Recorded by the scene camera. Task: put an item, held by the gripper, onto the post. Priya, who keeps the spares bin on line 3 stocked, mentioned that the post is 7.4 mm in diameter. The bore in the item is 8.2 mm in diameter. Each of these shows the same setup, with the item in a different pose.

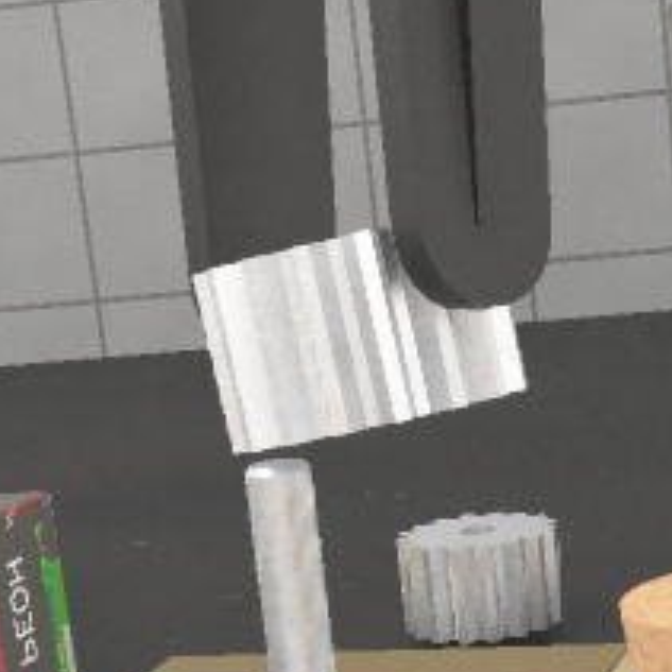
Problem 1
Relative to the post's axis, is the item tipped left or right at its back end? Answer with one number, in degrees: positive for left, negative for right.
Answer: 6.1
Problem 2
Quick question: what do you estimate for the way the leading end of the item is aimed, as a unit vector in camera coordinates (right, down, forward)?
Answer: [0.22, 0.97, 0.13]

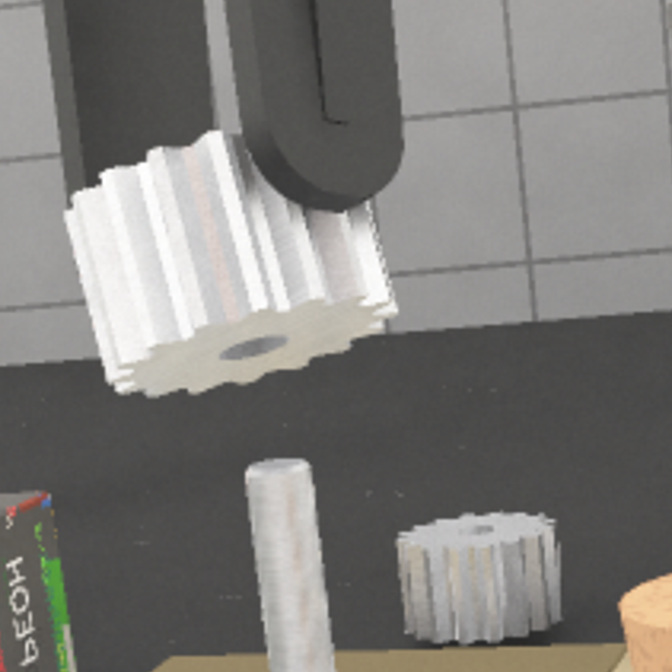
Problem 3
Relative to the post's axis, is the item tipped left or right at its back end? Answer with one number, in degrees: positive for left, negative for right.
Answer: 7.8
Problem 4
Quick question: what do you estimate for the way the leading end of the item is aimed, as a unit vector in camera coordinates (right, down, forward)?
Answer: [0.26, 0.96, -0.10]

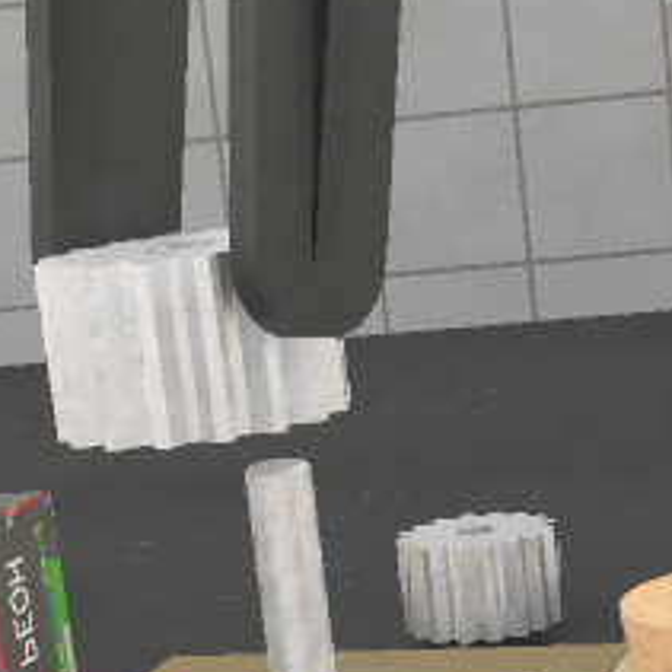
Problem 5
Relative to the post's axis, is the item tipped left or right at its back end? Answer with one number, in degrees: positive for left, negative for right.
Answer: 0.0
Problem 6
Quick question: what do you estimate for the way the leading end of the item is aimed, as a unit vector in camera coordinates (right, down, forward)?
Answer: [0.11, 0.96, 0.25]

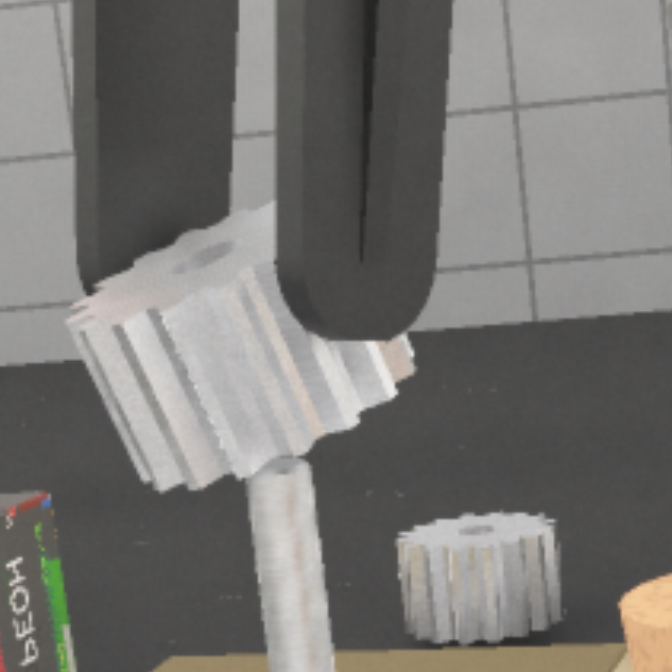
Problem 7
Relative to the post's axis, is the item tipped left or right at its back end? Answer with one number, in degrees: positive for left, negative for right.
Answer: 16.9
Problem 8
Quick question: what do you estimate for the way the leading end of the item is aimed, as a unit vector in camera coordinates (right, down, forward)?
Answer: [0.39, 0.85, 0.37]

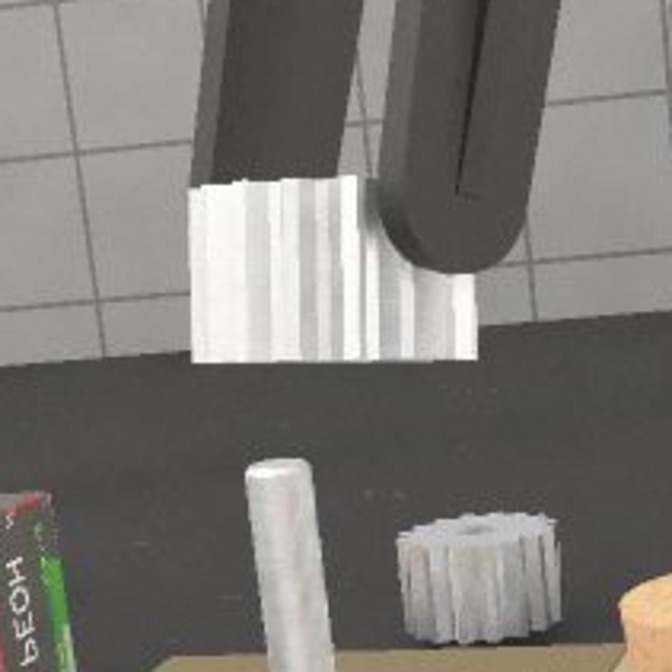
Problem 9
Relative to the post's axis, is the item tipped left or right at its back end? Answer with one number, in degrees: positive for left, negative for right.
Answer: -5.9
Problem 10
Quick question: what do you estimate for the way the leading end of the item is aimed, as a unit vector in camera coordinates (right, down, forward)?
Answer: [0.01, 0.99, 0.10]

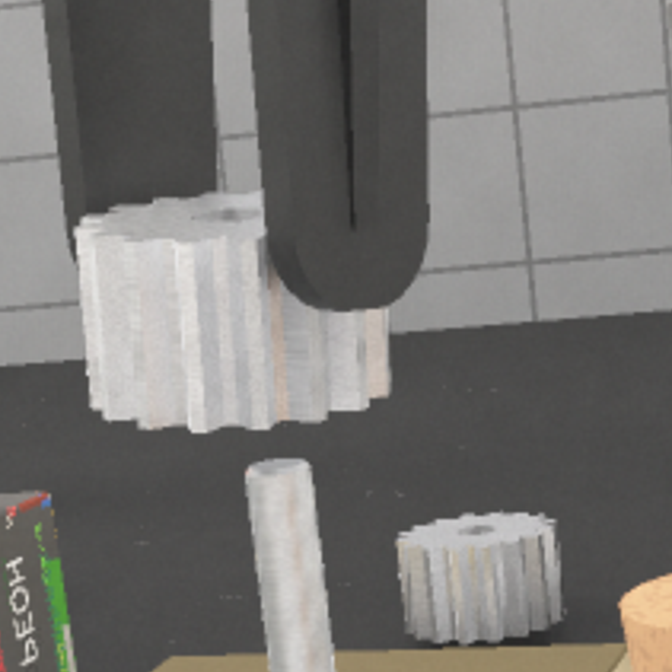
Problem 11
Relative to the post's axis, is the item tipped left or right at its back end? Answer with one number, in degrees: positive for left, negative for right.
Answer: -3.2
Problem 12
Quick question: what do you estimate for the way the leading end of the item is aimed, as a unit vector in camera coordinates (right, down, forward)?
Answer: [0.05, 0.94, 0.33]

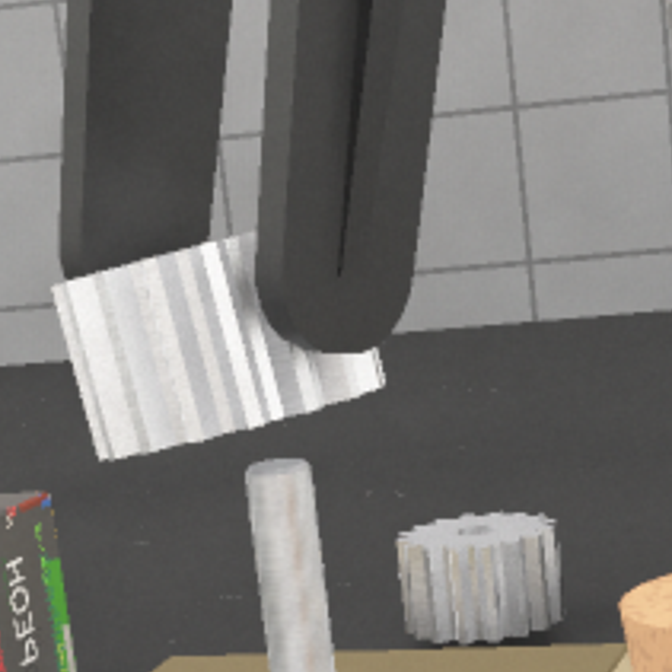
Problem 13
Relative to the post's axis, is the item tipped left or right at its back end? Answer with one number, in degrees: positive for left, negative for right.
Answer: 7.7
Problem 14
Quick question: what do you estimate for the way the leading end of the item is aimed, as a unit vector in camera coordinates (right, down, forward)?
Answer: [0.25, 0.96, 0.15]

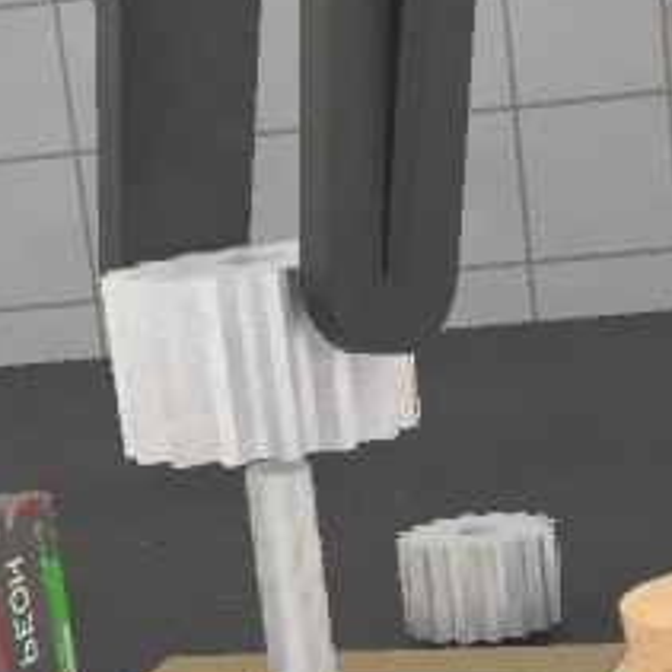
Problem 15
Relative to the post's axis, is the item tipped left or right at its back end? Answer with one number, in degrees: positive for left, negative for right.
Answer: 0.0
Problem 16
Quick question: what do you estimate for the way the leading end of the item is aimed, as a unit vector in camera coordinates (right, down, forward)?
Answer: [0.11, 0.96, 0.25]
